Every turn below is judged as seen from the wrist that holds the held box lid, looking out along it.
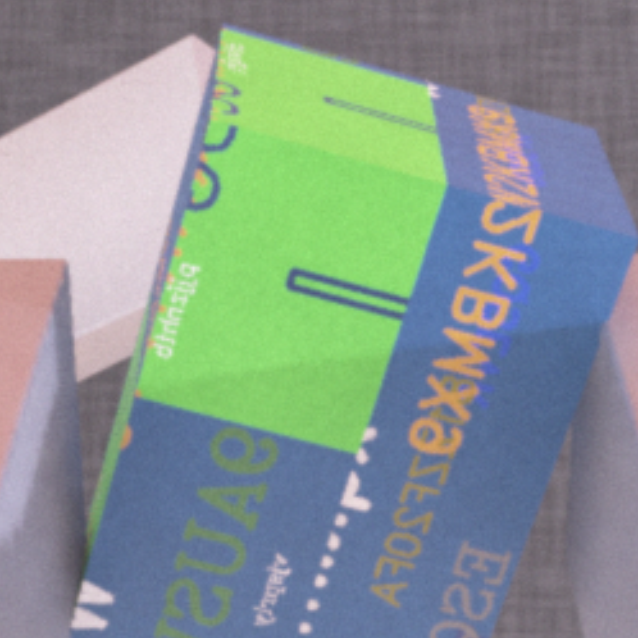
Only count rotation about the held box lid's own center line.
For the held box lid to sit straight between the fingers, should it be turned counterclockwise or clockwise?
counterclockwise
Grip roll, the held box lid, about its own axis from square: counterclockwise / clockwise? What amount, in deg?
clockwise, 17 degrees
